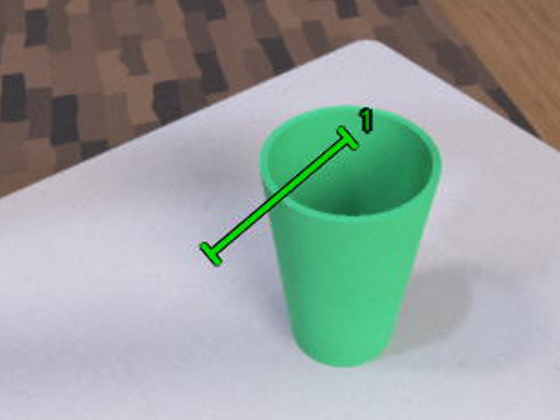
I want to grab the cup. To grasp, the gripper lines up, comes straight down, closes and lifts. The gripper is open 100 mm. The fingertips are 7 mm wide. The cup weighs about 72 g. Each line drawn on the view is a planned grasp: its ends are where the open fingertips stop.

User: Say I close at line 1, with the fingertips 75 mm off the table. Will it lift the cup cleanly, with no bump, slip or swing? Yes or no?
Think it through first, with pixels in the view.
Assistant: Open fingertips: (210, 254) and (347, 138)
Way in: clear.
The fingers overlap it by 35 mm from their tips.
They meet a corner or a slope.
That's too steep for friction to hold.
Answer: No
